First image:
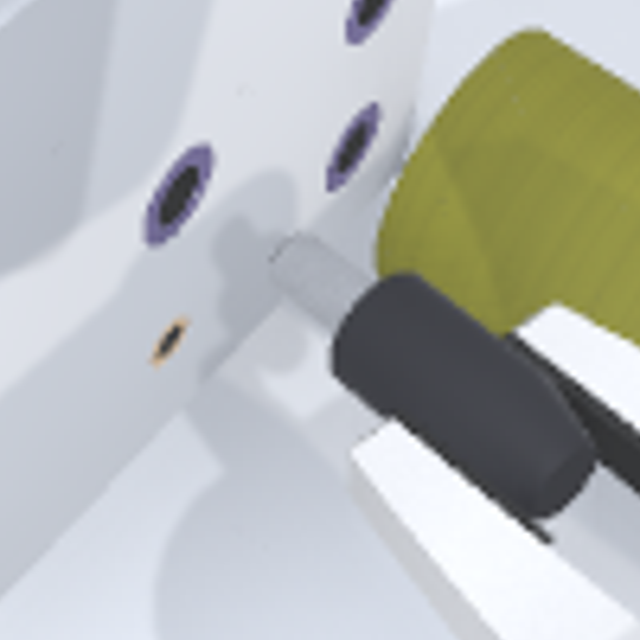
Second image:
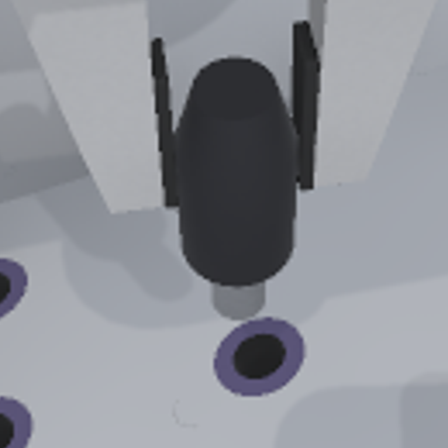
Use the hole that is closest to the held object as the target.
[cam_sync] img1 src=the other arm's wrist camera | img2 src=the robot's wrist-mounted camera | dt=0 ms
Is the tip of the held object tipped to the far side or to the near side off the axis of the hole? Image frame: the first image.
far side
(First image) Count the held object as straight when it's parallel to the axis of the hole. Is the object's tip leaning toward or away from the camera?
It's leaning away from the camera.
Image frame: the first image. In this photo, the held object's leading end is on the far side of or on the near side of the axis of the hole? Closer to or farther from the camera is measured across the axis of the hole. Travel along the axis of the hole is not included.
near side
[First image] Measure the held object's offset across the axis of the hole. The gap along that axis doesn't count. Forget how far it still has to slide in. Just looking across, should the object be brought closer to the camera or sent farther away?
farther away
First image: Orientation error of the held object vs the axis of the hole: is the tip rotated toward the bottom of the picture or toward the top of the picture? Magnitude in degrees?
up, 7°
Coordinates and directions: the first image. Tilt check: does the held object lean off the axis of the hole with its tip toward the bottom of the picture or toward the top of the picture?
up
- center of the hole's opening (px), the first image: (178, 195)
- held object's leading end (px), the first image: (288, 254)
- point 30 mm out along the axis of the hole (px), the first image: (469, 372)
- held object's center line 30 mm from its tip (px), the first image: (545, 465)
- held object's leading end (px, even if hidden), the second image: (238, 301)
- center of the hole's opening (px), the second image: (259, 356)
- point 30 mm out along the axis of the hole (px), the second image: (177, 172)
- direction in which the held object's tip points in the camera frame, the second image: [0.01, 0.64, 0.77]
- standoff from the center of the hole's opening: 12.0 mm
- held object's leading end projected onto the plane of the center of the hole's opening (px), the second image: (268, 368)
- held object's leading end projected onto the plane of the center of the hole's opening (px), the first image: (174, 186)
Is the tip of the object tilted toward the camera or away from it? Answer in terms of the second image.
away
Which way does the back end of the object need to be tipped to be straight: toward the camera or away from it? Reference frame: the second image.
The back end needs to be tipped away from the camera.
